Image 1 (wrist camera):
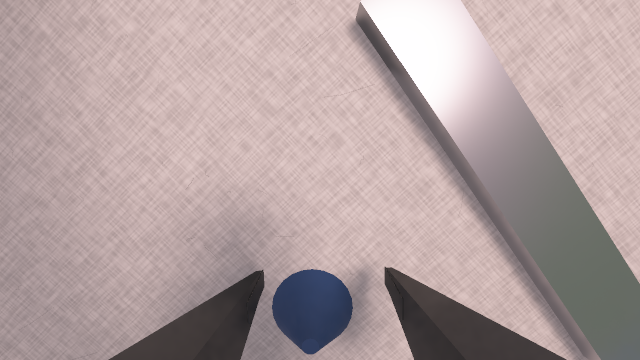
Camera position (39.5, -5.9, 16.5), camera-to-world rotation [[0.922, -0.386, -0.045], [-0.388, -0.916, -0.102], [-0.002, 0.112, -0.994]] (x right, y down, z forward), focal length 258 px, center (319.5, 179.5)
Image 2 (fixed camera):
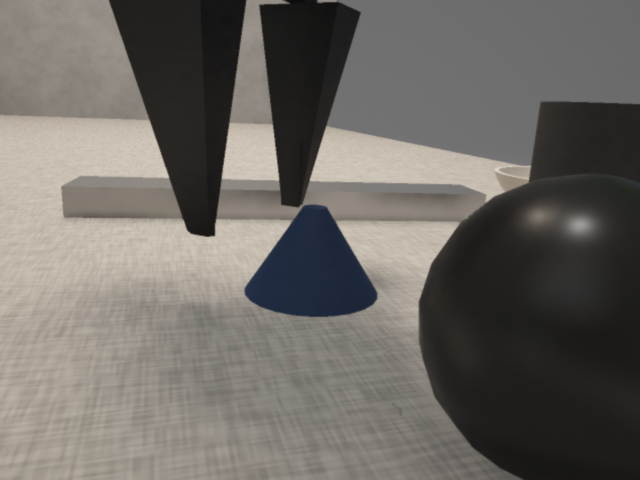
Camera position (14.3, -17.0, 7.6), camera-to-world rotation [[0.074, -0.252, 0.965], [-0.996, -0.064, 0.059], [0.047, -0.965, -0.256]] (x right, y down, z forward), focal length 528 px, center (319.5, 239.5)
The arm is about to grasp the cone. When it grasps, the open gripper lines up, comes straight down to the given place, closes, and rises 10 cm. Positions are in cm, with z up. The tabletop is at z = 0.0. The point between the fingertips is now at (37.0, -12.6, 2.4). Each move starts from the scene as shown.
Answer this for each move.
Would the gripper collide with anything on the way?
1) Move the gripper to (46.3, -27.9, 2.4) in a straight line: Yes
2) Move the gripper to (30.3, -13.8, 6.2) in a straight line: No
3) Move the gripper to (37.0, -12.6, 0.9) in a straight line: No
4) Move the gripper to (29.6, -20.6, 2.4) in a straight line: Yes
